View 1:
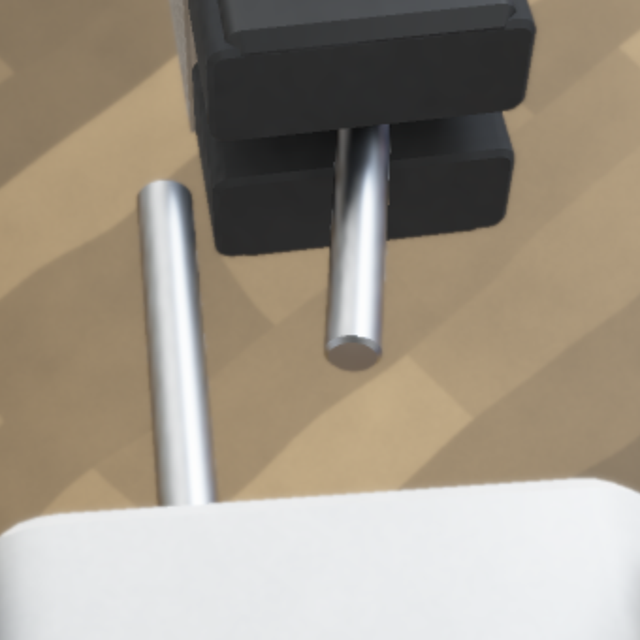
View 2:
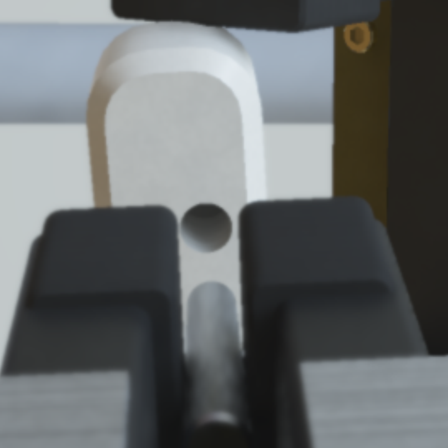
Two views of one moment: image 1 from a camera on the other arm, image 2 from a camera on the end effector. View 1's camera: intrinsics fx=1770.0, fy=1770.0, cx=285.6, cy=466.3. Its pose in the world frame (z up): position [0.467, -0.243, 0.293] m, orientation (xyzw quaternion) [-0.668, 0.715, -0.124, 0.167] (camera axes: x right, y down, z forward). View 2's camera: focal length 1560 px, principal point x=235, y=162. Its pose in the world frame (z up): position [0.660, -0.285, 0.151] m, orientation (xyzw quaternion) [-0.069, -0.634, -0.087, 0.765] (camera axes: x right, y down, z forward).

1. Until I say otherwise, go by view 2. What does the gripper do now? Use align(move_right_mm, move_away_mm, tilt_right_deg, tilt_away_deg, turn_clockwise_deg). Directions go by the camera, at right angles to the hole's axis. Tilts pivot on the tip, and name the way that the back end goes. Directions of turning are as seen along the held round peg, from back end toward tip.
align(-0.2, -2.5, 0, 9, 0)
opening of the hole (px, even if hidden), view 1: x=411, y=521
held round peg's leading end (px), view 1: x=352, y=357
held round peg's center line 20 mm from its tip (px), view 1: x=362, y=158
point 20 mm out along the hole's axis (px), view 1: x=376, y=299
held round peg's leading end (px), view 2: x=211, y=304
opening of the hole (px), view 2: x=206, y=228
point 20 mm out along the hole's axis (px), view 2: x=209, y=300
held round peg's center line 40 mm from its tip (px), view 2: x=217, y=435
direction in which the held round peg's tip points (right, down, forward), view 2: [-0.02, -0.12, 0.99]
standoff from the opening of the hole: 14.5 mm
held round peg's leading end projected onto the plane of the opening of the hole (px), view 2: x=209, y=251
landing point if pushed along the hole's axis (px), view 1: x=376, y=522
